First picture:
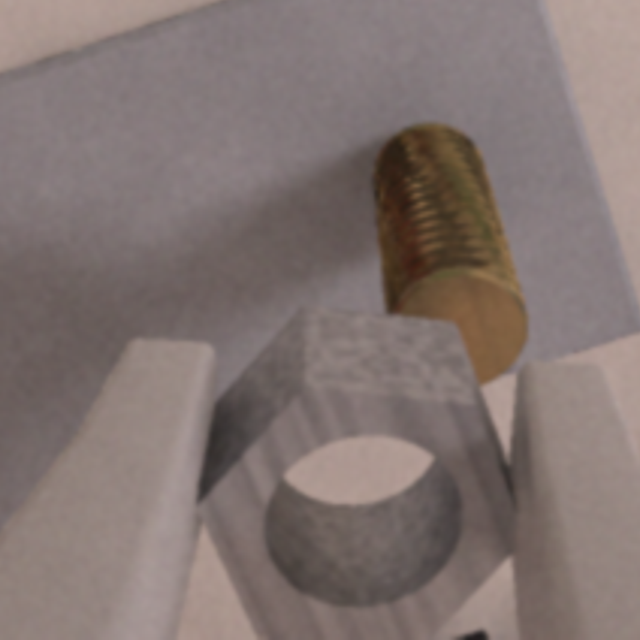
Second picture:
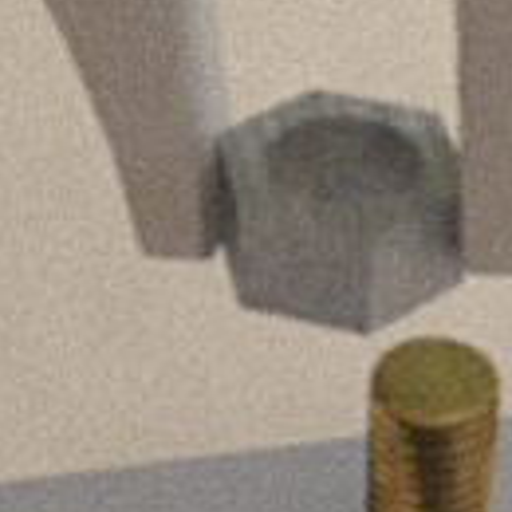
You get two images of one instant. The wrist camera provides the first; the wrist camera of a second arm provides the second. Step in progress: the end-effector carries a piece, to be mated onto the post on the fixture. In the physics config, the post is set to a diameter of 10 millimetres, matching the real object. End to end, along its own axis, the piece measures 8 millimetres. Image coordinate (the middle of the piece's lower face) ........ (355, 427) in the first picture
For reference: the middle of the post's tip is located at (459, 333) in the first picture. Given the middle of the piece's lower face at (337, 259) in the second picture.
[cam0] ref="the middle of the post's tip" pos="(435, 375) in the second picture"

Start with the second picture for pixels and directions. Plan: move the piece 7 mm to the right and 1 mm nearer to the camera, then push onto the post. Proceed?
Yes. It's already straight, so go ahead.
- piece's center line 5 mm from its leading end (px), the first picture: (360, 481)
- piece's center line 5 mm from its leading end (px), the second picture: (340, 201)
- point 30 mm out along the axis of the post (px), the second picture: (458, 22)
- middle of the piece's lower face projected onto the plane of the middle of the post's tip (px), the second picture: (335, 364)
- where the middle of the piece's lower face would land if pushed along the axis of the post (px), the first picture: (350, 333)
